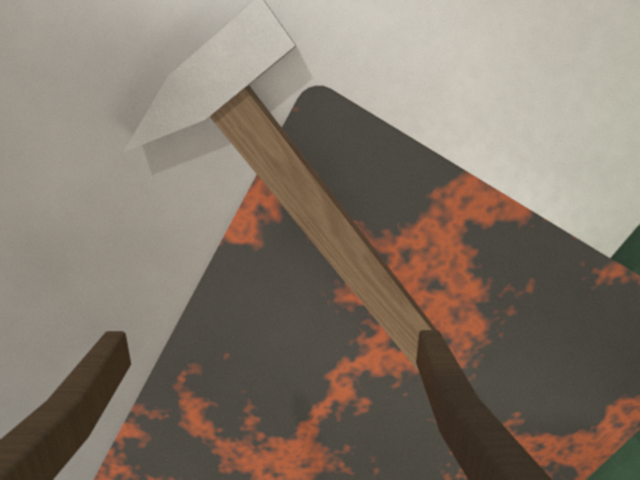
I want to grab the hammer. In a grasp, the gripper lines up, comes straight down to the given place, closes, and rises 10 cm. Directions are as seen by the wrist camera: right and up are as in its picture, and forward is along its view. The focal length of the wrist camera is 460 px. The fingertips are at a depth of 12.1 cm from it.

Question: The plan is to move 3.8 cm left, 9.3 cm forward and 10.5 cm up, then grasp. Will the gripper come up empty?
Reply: No.
